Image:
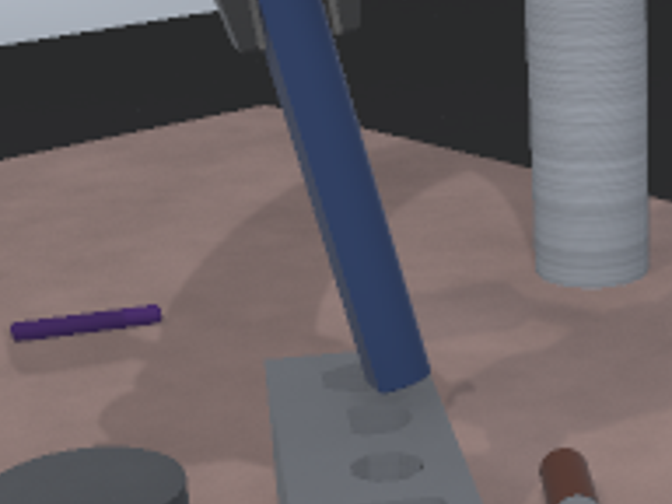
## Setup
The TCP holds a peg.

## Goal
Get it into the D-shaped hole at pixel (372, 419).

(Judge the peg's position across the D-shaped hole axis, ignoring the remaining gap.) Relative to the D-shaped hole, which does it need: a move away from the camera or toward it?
toward
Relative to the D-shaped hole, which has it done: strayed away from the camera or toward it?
away
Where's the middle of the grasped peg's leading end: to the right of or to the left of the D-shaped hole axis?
right
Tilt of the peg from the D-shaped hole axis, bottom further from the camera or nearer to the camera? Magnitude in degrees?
nearer, 7 degrees
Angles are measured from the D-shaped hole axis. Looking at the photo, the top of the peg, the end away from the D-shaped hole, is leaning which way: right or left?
left
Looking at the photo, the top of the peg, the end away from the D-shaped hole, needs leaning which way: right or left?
right
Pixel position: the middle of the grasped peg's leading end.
(394, 382)
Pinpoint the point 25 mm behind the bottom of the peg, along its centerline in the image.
(366, 291)
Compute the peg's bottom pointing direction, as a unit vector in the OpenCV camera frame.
[0.25, 0.92, 0.31]
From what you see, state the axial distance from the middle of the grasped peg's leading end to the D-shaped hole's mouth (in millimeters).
6.3 mm
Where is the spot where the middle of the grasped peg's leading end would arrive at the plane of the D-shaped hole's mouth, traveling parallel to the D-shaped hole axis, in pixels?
(395, 404)
